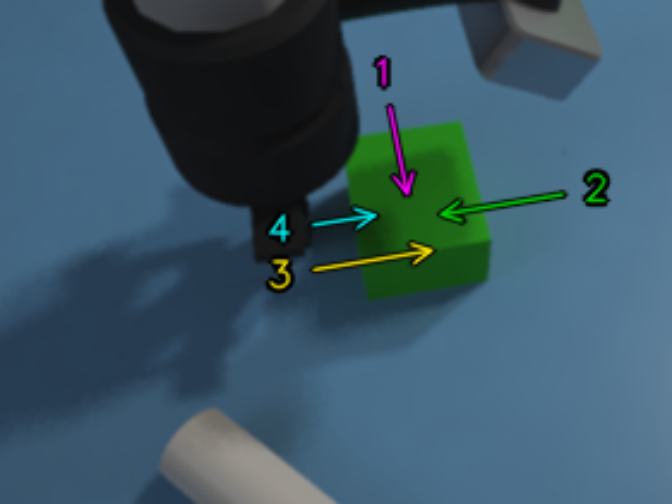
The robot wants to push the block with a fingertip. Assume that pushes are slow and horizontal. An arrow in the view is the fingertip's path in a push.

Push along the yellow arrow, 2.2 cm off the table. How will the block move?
It slides, and turns counterclockwise by about 25° (seen from above).
